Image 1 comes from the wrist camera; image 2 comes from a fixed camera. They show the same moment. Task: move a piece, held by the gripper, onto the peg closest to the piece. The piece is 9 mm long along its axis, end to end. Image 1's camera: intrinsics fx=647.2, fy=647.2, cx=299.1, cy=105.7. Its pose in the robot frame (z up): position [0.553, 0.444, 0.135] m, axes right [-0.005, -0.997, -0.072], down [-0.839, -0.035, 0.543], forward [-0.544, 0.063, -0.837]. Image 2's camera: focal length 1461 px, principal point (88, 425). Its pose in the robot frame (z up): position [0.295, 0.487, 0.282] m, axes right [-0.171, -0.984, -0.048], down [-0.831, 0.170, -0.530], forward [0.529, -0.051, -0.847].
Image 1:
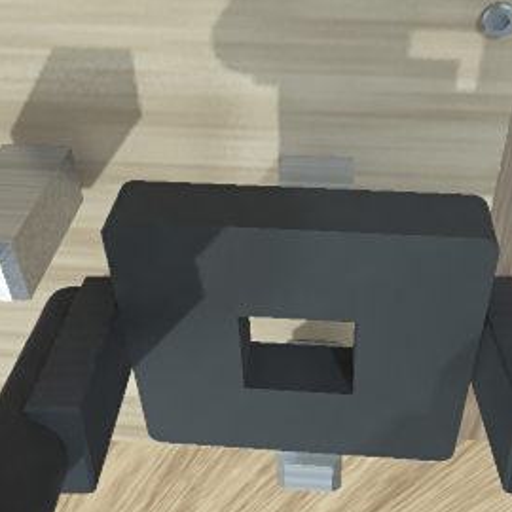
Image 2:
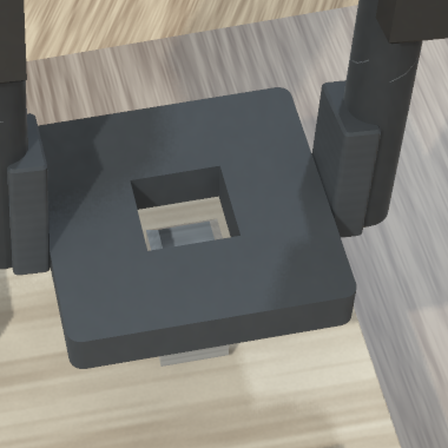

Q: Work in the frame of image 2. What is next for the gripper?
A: It's lined up and straight, so slide it straight on.

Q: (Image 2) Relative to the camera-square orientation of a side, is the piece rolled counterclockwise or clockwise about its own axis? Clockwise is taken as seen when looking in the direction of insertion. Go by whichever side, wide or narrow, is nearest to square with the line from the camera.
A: Counterclockwise
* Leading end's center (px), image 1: (301, 310)
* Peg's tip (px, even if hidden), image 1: (309, 296)
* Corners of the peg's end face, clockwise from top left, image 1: (277, 273), (340, 277), (338, 318), (279, 315)
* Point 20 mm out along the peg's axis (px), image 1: (300, 410)
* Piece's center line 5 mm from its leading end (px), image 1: (299, 336)
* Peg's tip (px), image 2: (189, 245)
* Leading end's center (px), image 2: (184, 237)
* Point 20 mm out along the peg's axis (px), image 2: (190, 174)
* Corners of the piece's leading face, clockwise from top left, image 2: (28, 158), (285, 116), (354, 324), (71, 372)
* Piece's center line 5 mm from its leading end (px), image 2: (184, 220)
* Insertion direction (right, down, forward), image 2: [0.05, 0.53, 0.85]
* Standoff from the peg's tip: 2.7 mm
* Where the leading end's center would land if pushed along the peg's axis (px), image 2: (184, 246)
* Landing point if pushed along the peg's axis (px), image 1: (302, 296)
